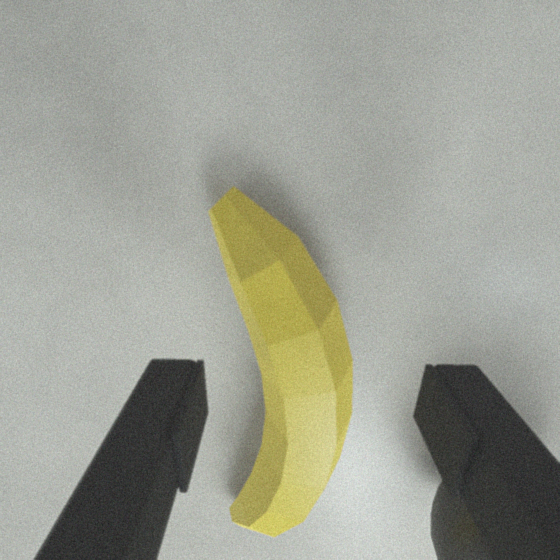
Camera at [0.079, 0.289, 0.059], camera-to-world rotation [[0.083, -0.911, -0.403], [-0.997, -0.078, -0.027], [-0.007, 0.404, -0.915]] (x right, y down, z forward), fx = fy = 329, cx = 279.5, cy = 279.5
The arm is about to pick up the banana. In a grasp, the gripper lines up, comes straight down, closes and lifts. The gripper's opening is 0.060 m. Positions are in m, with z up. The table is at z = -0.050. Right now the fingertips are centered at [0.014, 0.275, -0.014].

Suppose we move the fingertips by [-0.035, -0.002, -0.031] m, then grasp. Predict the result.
It's held firmly, and lifts cleanly.

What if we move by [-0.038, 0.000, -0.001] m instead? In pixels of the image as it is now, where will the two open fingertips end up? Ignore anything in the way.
[208, 474] and [388, 477]

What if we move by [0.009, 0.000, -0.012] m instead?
[214, 335] and [411, 339]

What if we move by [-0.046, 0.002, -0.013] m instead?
[209, 456] and [368, 460]

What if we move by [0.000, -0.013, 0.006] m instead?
[249, 405] and [473, 410]

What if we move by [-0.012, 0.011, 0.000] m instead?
[171, 415] and [372, 419]

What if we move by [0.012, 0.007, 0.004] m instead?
[177, 359] and [409, 364]
